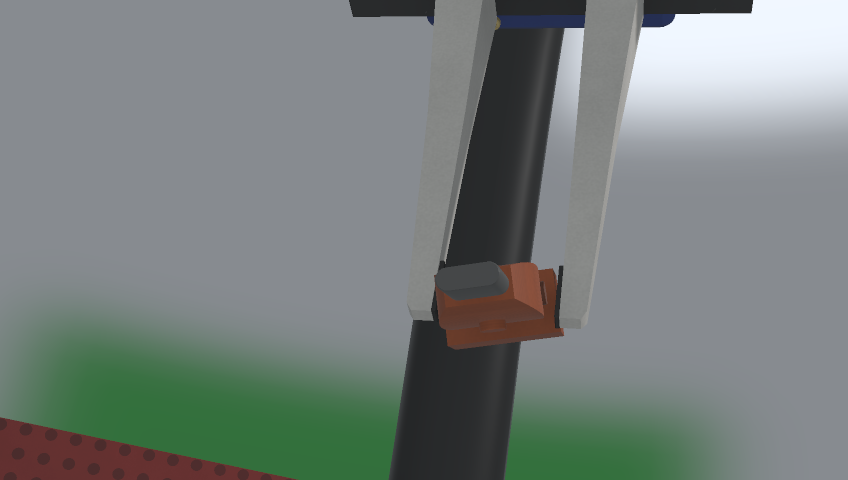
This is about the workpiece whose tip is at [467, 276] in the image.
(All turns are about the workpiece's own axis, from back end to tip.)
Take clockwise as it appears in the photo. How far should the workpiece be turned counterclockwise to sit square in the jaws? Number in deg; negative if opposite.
-10
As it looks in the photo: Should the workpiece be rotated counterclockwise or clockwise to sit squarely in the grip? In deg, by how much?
10° clockwise
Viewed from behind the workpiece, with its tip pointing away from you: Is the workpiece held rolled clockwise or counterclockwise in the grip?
clockwise
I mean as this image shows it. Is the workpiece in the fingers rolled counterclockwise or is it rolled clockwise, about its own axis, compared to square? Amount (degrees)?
10° counterclockwise
